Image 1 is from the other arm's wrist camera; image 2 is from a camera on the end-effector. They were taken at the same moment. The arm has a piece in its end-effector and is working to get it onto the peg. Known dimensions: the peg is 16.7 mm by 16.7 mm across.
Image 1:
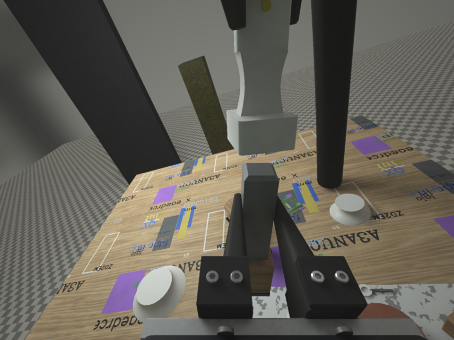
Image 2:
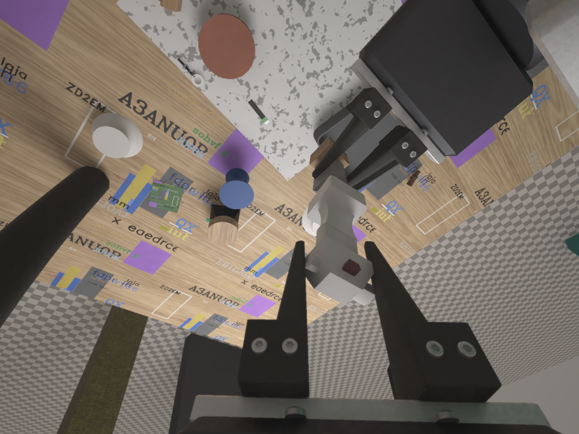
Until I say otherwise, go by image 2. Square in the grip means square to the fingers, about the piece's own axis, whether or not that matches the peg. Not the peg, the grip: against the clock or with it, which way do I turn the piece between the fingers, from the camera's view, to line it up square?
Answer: against
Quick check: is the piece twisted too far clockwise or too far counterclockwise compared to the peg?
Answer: counterclockwise
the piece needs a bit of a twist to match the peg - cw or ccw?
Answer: cw
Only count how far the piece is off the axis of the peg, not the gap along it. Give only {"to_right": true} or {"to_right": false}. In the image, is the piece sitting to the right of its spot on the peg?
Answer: {"to_right": true}
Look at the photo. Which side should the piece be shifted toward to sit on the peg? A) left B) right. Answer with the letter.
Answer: A
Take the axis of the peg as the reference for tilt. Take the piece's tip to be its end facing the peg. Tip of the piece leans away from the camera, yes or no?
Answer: No
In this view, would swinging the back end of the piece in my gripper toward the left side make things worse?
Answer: Yes
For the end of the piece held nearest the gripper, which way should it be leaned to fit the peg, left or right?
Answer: right
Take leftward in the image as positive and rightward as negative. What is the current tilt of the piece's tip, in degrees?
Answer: -2°
